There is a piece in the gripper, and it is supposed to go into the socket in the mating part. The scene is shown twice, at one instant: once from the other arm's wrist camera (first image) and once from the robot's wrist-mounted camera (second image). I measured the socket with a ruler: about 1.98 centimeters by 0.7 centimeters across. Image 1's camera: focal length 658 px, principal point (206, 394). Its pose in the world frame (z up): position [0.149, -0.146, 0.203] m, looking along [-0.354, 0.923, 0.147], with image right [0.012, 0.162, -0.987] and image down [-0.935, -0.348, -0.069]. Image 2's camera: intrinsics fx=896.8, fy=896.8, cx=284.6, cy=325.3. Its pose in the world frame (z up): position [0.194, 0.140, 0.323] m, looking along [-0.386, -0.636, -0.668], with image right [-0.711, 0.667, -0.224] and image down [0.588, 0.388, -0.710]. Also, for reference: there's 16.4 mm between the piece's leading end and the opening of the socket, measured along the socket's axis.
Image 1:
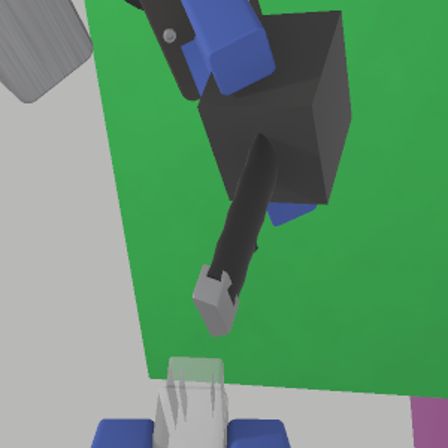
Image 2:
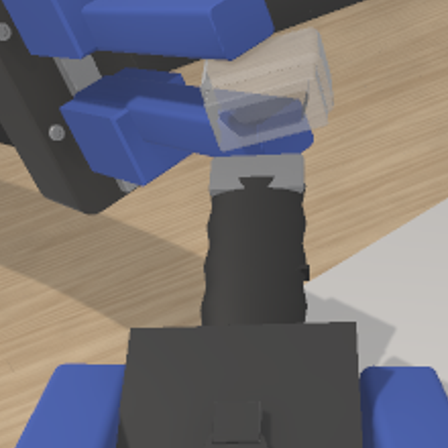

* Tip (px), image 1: (212, 319)
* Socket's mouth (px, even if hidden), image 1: (199, 382)
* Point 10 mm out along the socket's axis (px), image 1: (202, 346)
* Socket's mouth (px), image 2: (266, 115)
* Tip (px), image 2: (258, 165)
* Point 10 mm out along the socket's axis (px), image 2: (266, 138)
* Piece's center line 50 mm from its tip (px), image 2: (251, 370)
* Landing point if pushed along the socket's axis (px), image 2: (260, 126)
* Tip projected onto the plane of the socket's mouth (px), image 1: (207, 378)
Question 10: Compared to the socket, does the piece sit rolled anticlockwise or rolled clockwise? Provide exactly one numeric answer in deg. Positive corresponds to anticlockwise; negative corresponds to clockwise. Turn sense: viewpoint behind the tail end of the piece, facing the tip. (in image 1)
-12
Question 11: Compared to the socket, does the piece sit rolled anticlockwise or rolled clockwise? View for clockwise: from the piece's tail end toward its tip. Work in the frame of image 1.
Clockwise
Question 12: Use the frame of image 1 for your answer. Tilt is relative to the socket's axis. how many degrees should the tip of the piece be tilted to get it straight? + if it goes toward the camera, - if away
+5°
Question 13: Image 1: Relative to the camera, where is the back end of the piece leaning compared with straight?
Toward the camera
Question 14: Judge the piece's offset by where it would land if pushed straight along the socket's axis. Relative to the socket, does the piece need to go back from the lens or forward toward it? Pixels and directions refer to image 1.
Back from the lens, 2 mm.
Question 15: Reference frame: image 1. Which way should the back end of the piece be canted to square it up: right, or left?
It should be canted left.
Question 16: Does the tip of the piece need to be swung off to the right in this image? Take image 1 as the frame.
Yes.
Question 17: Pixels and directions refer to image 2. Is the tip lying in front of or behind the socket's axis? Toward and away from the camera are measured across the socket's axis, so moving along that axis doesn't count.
Behind
